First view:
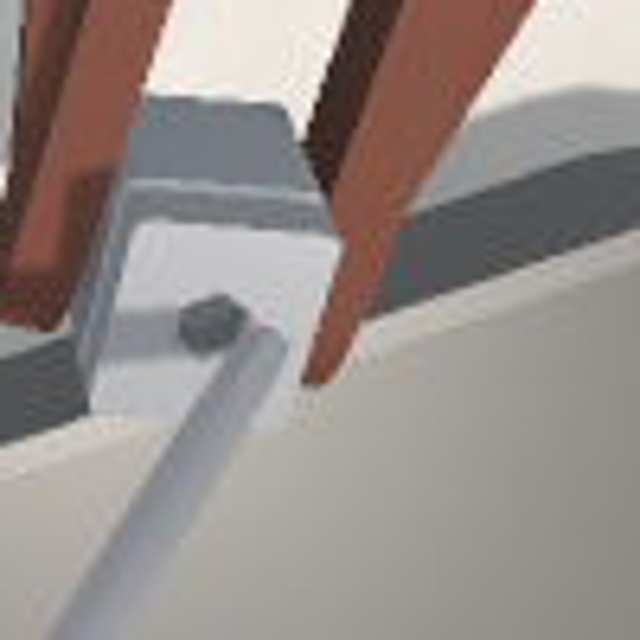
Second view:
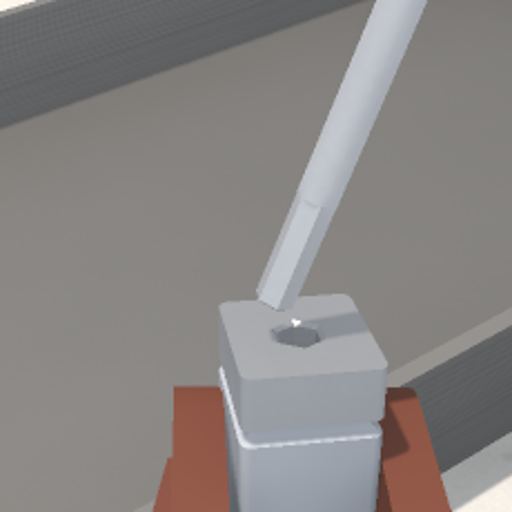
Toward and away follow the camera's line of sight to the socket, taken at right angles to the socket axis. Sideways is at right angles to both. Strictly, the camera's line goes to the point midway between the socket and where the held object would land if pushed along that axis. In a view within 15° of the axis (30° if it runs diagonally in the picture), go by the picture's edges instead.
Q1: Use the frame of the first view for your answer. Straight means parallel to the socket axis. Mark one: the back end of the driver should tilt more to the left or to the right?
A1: right

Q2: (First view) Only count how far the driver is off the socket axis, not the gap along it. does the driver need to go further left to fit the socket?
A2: yes

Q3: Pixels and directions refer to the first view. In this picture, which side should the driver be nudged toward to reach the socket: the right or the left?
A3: It should be nudged toward the left.

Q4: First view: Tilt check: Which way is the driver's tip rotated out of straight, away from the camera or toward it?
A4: The tip is rotated 10.3° away from the camera.
